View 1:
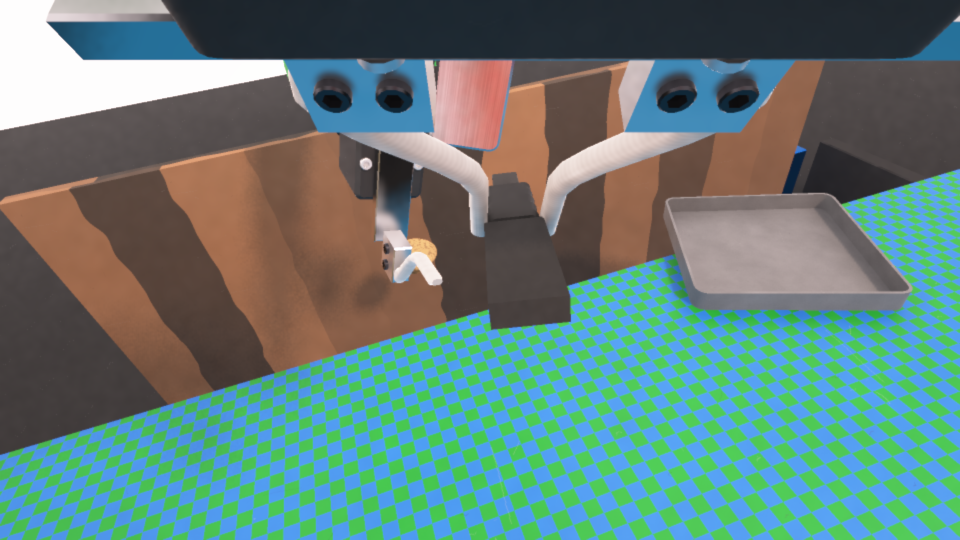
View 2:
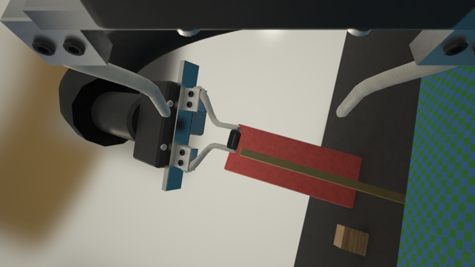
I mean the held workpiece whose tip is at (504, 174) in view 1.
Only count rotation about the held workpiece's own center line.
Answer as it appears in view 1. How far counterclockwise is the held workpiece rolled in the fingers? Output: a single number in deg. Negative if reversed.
6
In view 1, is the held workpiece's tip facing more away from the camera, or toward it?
away
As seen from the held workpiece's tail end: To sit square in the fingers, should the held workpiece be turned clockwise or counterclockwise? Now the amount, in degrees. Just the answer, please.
6° clockwise
